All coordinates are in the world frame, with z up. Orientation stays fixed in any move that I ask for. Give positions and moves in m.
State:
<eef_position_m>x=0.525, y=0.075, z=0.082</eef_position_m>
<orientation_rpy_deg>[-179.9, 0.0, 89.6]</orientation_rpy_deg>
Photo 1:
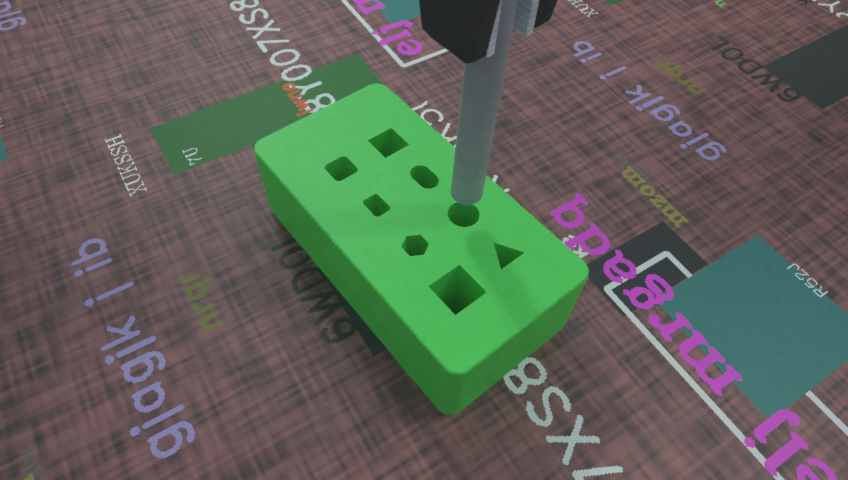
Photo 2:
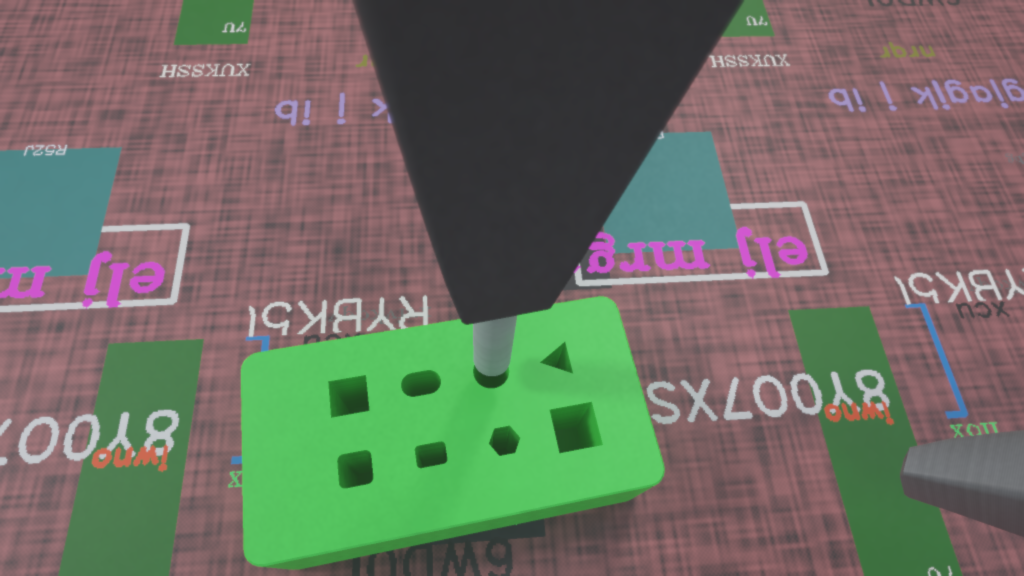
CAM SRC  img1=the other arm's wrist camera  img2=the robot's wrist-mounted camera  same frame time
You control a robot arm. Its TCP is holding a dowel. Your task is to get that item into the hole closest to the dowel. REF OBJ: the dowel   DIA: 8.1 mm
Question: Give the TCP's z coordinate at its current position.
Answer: 0.082 m

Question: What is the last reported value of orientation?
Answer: [-179.9, 0.0, 89.6]

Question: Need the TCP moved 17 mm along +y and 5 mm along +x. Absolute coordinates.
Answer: x=0.530, y=0.092, z=0.082
